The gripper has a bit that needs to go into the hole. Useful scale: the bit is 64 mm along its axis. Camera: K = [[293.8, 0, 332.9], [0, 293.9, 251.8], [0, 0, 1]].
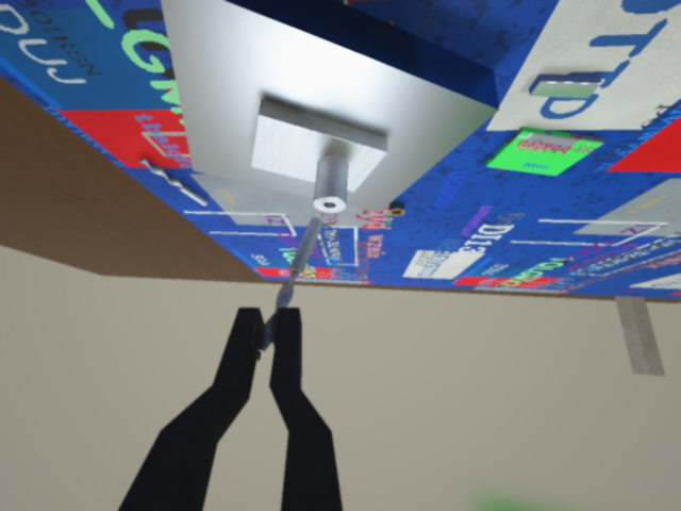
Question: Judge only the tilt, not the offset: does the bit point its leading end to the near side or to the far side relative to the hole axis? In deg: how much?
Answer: 7° to the far side
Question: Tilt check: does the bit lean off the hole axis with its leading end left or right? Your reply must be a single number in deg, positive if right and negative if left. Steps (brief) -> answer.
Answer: Leading end at [317, 220]
50 mm back along its center line: [275, 317]
If it were straight, that would be at [307, 326]
The difference has a component of 31.6 px left
At about 2.38 px/mm, that's 31.6 / 2.38 = 13.3 mm
Its back end leans asin(13.3 / 50) = 15° that way, so its leading end points right
Answer: 15
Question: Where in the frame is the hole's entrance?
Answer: [329, 205]
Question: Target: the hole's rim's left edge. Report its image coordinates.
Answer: [323, 204]
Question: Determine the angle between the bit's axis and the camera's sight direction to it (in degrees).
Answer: 60
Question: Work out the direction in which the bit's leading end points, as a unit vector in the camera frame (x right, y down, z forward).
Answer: [0.32, -0.84, 0.43]
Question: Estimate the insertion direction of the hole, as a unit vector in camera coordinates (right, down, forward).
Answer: [0.07, -0.95, 0.32]
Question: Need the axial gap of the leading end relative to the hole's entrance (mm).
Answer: 8.7
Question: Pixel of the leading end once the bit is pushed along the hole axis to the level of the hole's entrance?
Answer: [319, 204]
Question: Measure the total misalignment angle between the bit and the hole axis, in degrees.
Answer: 17
